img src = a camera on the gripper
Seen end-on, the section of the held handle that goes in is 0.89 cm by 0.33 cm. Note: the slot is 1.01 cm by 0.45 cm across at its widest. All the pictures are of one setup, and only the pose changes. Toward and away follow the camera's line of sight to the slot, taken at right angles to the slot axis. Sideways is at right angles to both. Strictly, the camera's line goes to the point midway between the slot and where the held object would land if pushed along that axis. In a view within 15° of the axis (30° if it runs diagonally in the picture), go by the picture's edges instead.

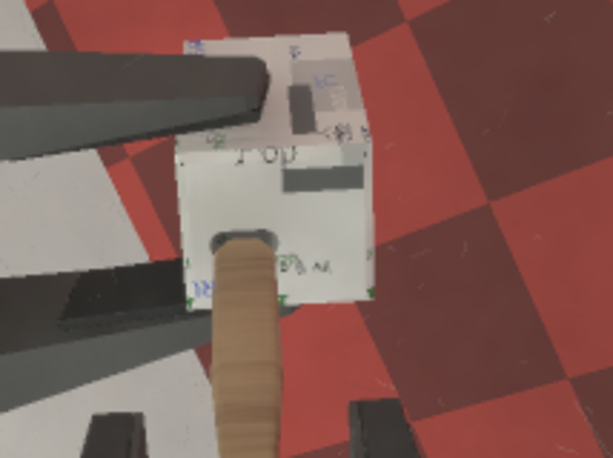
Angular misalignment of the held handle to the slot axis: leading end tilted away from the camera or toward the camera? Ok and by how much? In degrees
0°
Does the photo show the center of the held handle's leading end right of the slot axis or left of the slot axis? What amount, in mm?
0 mm

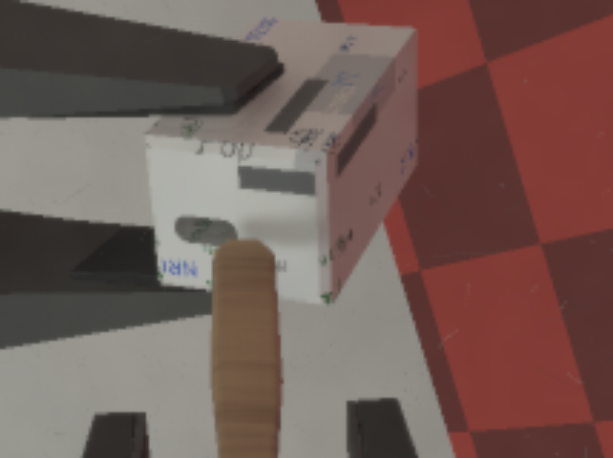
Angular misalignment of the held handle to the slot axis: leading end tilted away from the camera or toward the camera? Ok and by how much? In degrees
Away, 15°
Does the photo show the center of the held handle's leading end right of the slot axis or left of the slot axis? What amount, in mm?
Right, 6 mm

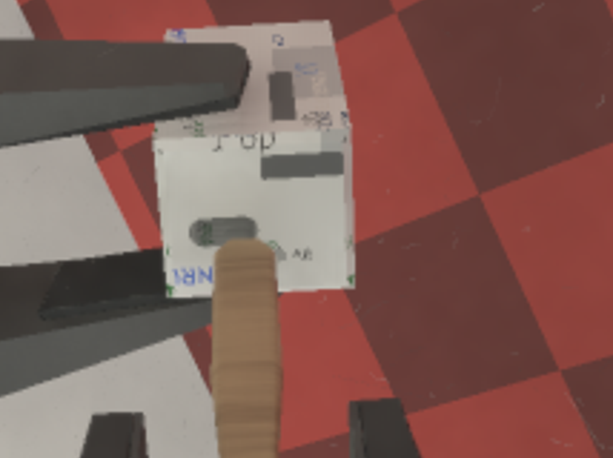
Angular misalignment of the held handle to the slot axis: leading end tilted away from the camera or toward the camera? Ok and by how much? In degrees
0°
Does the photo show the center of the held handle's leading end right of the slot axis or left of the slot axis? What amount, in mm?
Right, 3 mm

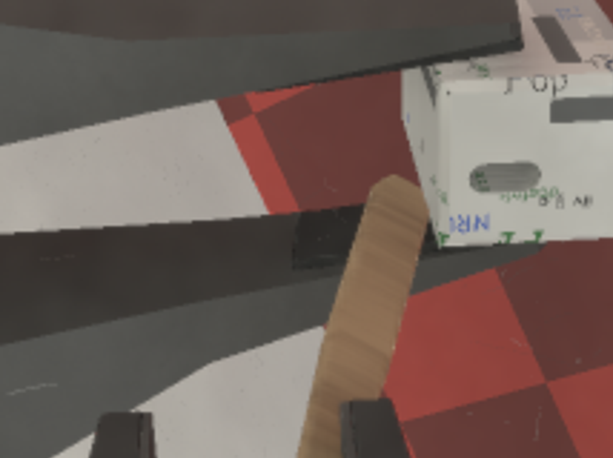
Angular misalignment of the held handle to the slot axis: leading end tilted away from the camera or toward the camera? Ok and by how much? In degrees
Toward, 4°
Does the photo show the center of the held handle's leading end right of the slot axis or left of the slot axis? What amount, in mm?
Left, 14 mm

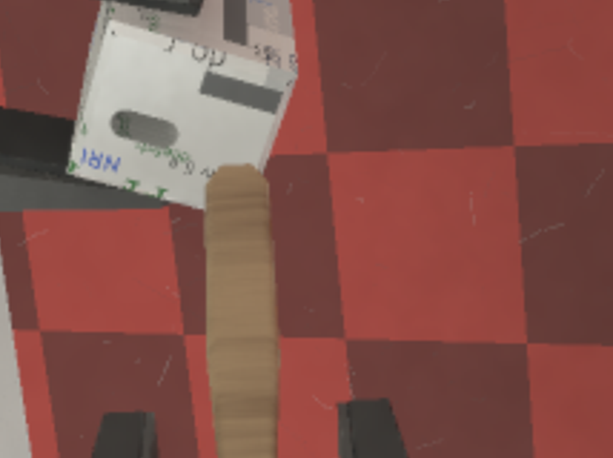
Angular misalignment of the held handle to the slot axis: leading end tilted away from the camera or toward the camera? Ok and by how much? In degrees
Toward, 9°
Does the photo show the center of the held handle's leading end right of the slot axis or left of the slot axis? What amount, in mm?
Right, 13 mm

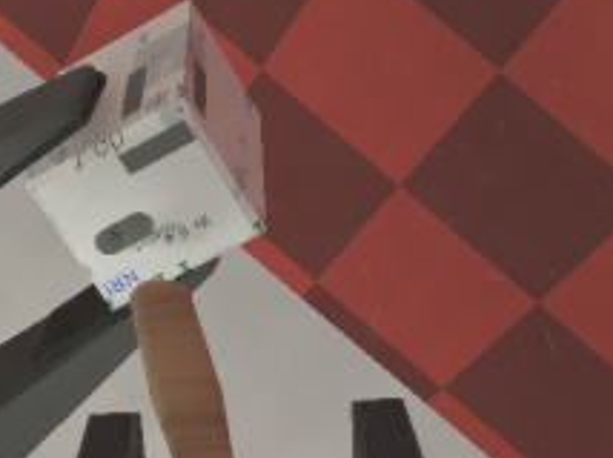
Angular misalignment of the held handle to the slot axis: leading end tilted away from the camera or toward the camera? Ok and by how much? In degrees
Away, 7°
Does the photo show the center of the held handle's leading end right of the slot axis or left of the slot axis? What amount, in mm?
Right, 6 mm

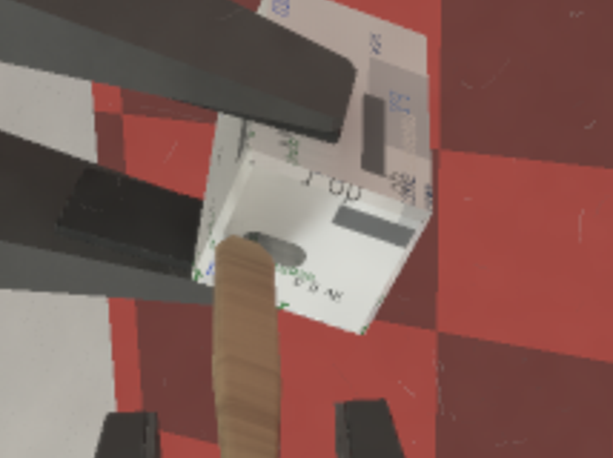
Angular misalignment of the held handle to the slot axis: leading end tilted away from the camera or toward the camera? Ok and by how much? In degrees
Away, 12°
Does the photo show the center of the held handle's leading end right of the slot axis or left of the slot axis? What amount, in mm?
Left, 4 mm

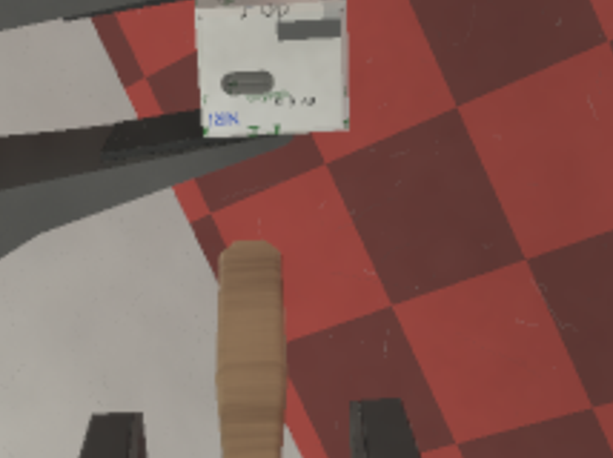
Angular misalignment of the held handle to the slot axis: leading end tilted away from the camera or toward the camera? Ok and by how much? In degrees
0°
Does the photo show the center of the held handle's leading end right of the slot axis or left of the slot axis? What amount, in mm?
0 mm
